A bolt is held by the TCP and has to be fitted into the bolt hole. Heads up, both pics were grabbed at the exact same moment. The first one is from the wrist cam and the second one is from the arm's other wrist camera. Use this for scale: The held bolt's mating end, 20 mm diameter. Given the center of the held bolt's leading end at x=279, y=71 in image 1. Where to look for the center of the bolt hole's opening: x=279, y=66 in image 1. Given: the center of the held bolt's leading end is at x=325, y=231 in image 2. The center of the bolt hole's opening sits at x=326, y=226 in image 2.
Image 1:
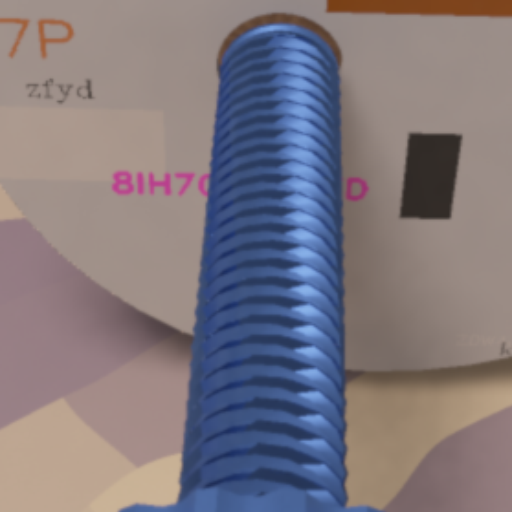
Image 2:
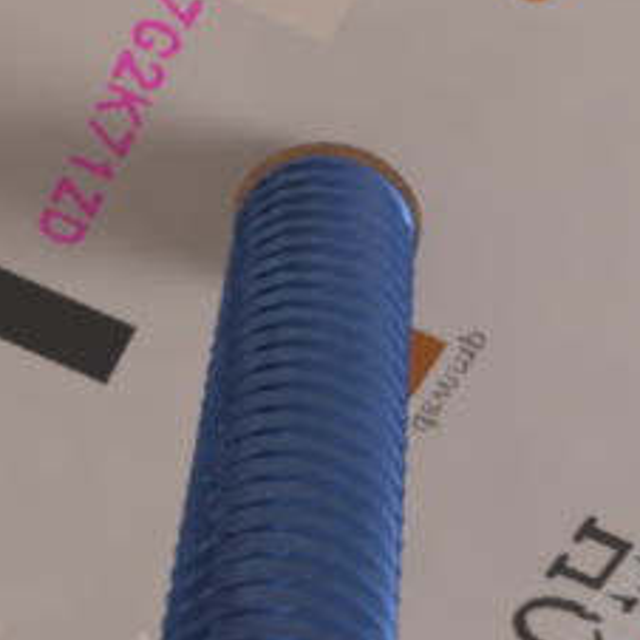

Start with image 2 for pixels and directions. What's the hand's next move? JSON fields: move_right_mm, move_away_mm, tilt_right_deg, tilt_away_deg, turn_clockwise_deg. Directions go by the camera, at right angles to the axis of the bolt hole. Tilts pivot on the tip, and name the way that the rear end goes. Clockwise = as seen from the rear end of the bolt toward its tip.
{"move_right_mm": 0.0, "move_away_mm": 0.0, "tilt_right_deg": 0, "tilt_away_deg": 1, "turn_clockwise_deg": 0}
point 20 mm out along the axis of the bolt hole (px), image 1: x=278, y=141
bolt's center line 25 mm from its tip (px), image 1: x=276, y=166
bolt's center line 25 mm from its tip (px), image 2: x=311, y=358
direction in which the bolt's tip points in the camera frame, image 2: [0.08, -0.56, 0.83]
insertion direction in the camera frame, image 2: [0.08, -0.57, 0.82]
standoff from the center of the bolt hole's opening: 1.1 mm
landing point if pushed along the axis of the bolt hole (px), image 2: x=325, y=225
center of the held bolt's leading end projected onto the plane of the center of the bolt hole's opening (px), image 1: x=279, y=67
